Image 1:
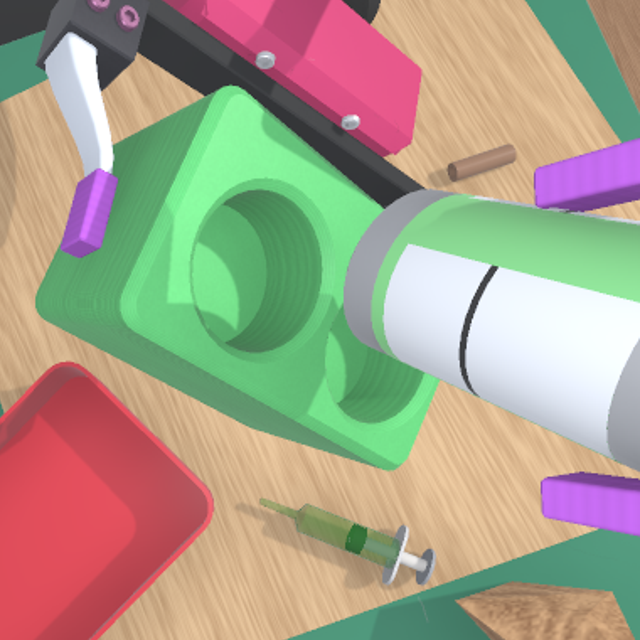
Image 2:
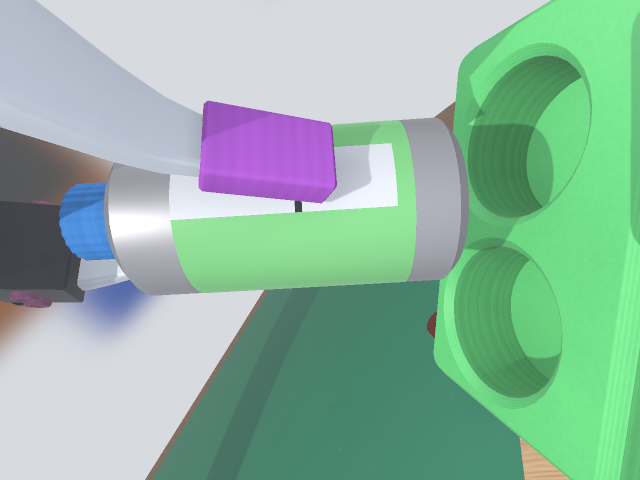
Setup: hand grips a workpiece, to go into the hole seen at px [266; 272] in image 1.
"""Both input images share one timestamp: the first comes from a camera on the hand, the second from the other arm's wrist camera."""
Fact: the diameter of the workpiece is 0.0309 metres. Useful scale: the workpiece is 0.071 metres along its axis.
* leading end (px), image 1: (399, 270)
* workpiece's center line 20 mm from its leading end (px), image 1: (496, 300)
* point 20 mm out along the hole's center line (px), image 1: (339, 268)
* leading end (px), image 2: (442, 200)
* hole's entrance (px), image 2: (508, 140)
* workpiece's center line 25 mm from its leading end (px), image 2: (315, 208)
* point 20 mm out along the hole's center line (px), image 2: (427, 131)
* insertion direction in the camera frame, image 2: [0.97, 0.02, 0.23]
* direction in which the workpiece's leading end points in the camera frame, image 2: [1.00, -0.06, -0.03]
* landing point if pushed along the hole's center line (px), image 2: (526, 204)
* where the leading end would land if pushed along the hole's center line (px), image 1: (324, 273)
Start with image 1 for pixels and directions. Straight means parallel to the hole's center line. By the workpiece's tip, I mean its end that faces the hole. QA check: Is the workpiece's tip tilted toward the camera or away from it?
The tip is tilted 1.8° away from the camera.
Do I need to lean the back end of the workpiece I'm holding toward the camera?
No.
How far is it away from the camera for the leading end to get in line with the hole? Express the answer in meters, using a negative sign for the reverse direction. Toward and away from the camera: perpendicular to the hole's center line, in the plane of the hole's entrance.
-0.0159
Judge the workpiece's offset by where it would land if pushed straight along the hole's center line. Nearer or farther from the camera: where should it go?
nearer
